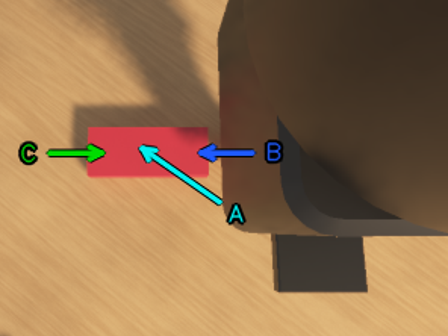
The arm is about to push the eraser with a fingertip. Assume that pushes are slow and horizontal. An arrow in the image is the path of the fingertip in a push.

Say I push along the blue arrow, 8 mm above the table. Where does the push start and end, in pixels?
From (252, 152) to (201, 152)

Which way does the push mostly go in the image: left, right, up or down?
left

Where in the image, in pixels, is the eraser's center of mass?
(148, 153)

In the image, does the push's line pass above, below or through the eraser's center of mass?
Through it

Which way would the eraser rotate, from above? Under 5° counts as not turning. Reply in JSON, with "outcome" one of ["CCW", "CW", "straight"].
{"outcome": "straight"}
